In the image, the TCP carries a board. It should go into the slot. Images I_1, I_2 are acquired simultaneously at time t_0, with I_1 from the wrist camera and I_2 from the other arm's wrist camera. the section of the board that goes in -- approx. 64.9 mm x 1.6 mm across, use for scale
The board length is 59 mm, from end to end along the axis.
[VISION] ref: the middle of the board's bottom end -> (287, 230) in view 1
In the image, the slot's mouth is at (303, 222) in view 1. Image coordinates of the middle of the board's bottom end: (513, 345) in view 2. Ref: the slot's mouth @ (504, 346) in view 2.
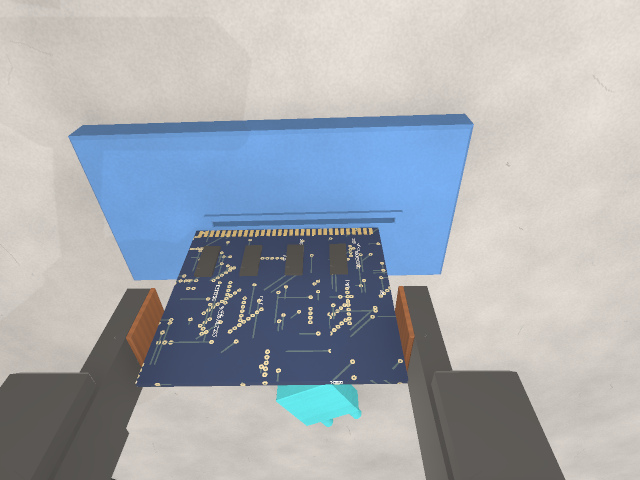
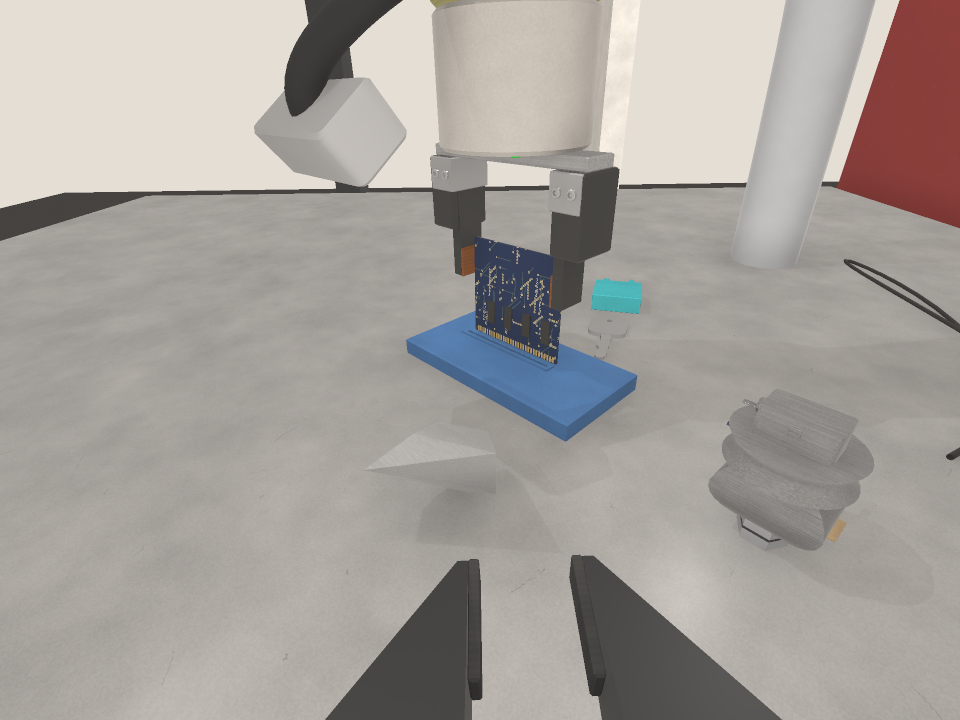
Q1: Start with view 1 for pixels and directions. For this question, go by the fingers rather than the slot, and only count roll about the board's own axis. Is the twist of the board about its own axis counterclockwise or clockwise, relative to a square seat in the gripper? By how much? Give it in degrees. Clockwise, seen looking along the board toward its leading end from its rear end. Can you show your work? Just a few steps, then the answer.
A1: Across its leading end, its midline runs from (200, 232) to (374, 228)
Square in the fingers, that would run from (200, 232) to (374, 228)
So it's rolled about 0°
Answer: 0°

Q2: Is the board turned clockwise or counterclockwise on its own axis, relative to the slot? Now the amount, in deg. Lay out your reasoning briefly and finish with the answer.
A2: Across its leading end, its midline runs from (200, 232) to (374, 228)
Matched to the slot, that would run from (200, 232) to (374, 227)
So it's rolled about 1° clockwise
Answer: Clockwise, 1°

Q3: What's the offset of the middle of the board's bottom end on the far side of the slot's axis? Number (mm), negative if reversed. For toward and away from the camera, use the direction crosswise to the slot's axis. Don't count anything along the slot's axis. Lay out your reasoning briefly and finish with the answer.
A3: View 1: leading end at (287, 230), slot at (303, 222)
View 2: leading end at (513, 345), slot at (504, 346)
Let g be the gap along the axis, d the offset away from view 1's camera, and s the offset to the right in view 1
s ≈ -5.4 mm
In view 1 it looks 3.1 mm out along the axis: 0.58 g + 0.82 d + 0.03 s = 3.1
In view 2 it looks 0.7 mm out along the axis: 0.88 g + 0.29 d + 0.38 s = 0.7
Solving: g = 2.4 mm, d = 2.3 mm
Answer: 2.3

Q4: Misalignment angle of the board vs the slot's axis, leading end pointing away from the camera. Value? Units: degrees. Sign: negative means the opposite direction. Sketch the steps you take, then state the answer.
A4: Leading end at (287, 230)
50 mm back along its center line: (274, 350)
If it were straight, that would be at (272, 347)
The difference has a component of 3.4 px farther from the camera
At about 2.39 px/mm, that's 3.4 / 2.39 = 1.4 mm
Its rear end leans asin(1.4 / 50) = 2° that way, so its leading end points closer to the camera
Answer: -2

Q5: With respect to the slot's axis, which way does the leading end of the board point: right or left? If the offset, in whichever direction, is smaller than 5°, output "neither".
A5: neither

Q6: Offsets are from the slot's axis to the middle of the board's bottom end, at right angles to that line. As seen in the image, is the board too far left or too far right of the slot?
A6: Too far left
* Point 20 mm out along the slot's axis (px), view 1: (300, 259)
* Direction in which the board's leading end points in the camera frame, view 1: [0.00, -0.64, 0.77]
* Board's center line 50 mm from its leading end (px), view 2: (515, 263)
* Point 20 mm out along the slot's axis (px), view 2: (504, 316)
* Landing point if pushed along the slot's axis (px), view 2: (513, 348)
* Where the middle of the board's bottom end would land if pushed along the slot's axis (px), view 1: (287, 226)

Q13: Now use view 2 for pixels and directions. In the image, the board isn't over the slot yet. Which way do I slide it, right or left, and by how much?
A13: Left, 5.2 mm

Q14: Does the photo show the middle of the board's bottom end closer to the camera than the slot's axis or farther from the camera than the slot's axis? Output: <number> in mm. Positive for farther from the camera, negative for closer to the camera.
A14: -2.7

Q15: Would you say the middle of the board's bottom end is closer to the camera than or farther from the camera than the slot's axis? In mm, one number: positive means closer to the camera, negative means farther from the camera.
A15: 2.7

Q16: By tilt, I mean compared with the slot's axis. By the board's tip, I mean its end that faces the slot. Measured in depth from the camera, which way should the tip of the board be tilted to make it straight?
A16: Away from the camera

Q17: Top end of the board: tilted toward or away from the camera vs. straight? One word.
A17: away
